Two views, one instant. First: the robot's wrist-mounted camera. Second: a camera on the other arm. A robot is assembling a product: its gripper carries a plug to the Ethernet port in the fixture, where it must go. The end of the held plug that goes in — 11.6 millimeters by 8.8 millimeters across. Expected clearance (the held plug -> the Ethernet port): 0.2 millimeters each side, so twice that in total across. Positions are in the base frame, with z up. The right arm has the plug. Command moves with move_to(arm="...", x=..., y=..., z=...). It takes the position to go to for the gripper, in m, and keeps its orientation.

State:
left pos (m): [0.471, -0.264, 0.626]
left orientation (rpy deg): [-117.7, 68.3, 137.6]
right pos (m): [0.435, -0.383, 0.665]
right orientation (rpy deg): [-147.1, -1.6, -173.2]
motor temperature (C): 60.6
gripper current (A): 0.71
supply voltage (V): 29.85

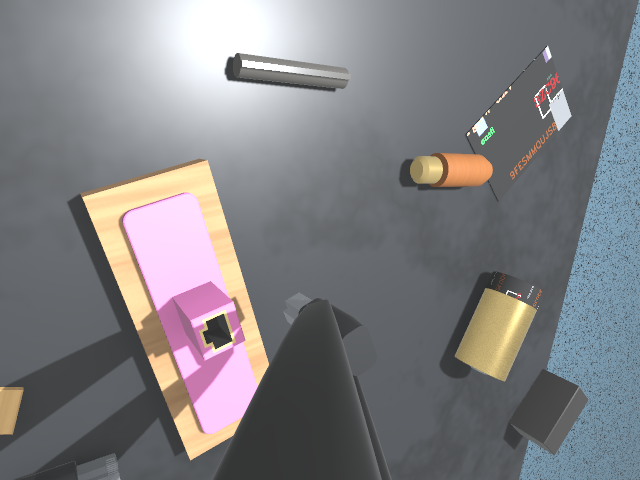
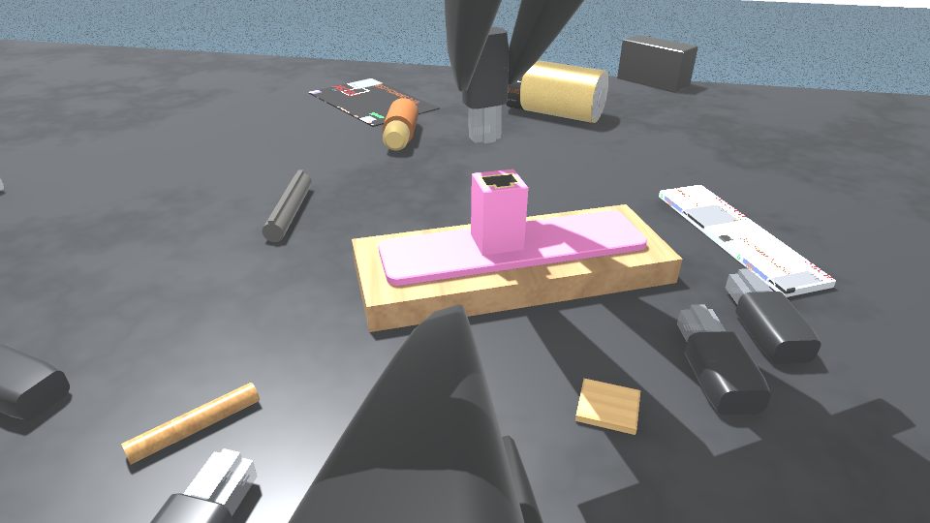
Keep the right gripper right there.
move_to(arm="right", x=0.435, y=-0.383, z=0.665)
